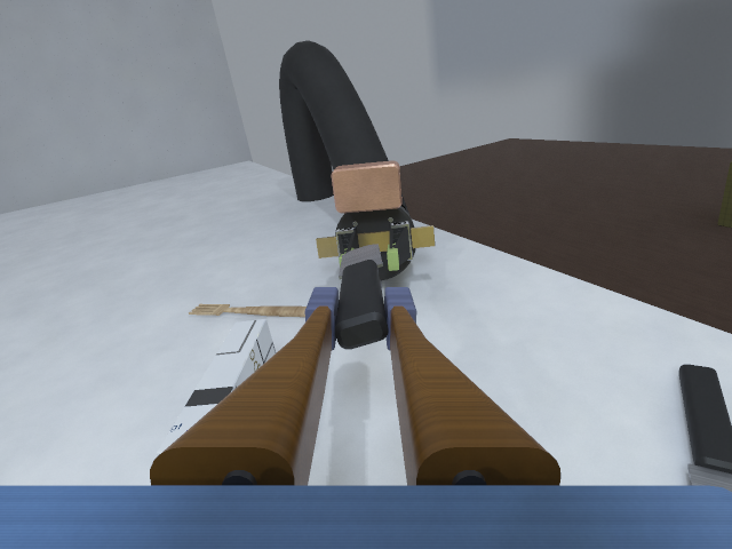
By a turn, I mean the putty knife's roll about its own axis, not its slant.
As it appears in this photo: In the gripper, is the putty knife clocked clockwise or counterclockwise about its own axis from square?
counterclockwise

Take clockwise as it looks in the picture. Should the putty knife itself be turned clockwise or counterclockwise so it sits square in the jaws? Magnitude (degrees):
clockwise, 17°

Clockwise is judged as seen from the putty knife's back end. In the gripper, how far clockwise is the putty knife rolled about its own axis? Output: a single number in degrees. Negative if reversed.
-17
